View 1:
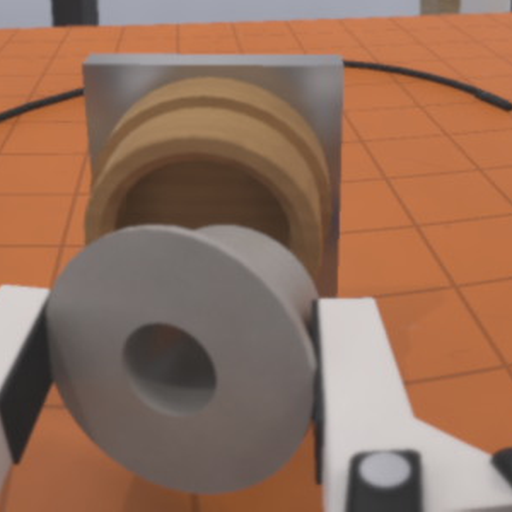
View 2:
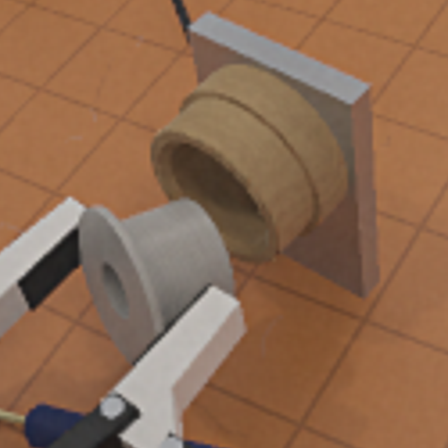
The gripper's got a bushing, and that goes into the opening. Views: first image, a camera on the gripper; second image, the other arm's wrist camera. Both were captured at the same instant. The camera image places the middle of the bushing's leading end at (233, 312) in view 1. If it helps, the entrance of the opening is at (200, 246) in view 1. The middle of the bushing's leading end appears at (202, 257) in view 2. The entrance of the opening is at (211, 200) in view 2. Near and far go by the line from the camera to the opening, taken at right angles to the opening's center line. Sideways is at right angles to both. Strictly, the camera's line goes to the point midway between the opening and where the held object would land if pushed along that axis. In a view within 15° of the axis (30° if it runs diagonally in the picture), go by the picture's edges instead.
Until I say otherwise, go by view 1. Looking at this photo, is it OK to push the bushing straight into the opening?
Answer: Not yet. Swing the bushing's tail end 19° right and 10° away from the camera, pivoting on its leading end. Move the bushing 6.5 mm left and 3.8 mm towards the camera. Then push it straight in.
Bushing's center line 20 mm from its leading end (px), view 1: (174, 365)
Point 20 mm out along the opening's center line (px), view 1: (185, 319)
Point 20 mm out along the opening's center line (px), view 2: (152, 258)
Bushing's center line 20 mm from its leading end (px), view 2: (122, 288)
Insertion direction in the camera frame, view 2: [0.55, -0.62, 0.56]
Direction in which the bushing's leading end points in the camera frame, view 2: [0.76, -0.30, 0.58]
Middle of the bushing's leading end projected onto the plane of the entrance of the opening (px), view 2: (234, 225)
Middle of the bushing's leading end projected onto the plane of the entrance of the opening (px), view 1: (237, 273)
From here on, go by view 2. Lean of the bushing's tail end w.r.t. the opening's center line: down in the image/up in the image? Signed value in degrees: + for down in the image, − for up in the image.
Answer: -22
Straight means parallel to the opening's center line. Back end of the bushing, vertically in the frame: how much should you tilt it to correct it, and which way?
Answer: 22°, down
